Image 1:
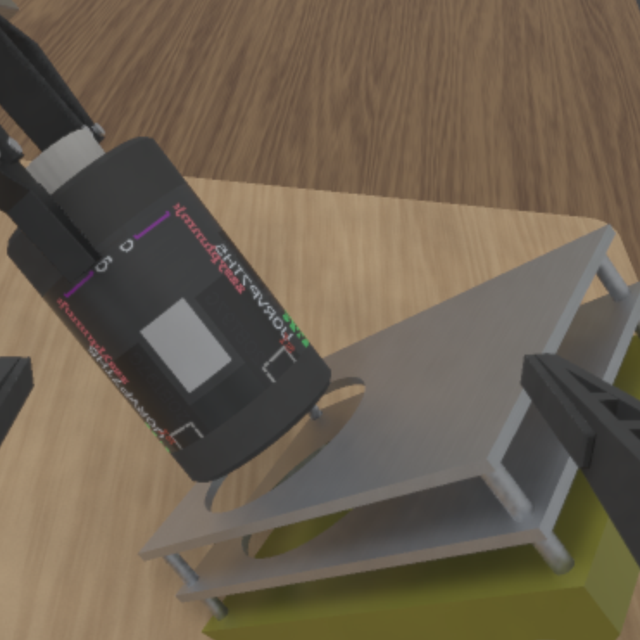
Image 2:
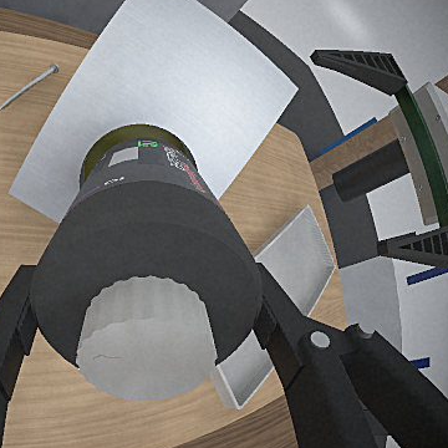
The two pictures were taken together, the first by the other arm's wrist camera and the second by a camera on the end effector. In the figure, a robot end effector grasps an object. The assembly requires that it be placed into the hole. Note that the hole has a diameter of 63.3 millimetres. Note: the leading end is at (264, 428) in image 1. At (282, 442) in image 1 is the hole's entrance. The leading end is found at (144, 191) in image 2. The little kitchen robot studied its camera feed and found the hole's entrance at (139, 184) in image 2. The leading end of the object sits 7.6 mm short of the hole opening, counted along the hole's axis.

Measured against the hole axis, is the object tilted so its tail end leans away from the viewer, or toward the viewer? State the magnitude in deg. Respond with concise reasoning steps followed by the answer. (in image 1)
If it were straight, the object would be seen about 75° from end-on
It's seen about 79° from end-on
Its tail end leans 79 - 75 = 4° away from the viewer, so its leading end points toward the viewer
Final answer: Away, 4°

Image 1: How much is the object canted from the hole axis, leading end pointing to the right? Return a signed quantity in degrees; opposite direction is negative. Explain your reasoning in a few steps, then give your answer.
Leading end at (264, 428)
50 mm back along its center line: (163, 300)
If it were straight, that would be at (161, 303)
The difference has a component of 2.8 px to the right
At about 3.33 px/mm, that's 2.8 / 3.33 = 0.8 mm
Its tail end leans asin(0.8 / 50) = 1° that way, so its leading end points to the left
Final answer: -1

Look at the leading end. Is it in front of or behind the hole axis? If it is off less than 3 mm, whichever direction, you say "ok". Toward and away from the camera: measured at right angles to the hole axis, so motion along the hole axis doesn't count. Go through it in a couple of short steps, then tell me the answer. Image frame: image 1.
Image 1: leading end at (264, 428), hole at (282, 442)
Image 2: leading end at (144, 191), hole at (139, 184)
Let g be the gap along the axis, d the offset away from image 1's camera, and s the offset to the right in image 1
s ≈ -1.7 mm
In image 1 it looks 6.9 mm out along the axis: 0.96 g + 0.28 d = 6.9
In image 2 it looks 1.5 mm across the axis (right is positive): -1.0 d - 0.09 s = 1.5
Solving: g = 7.6 mm, d = -1.3 mm
Final answer: ok

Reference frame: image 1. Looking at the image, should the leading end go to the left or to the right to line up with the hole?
Right
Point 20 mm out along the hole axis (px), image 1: (243, 394)
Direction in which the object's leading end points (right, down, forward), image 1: [0.61, 0.77, 0.15]
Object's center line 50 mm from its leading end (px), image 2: (145, 239)
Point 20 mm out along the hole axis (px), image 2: (142, 197)
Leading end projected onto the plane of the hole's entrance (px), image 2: (143, 186)
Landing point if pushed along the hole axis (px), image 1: (279, 446)
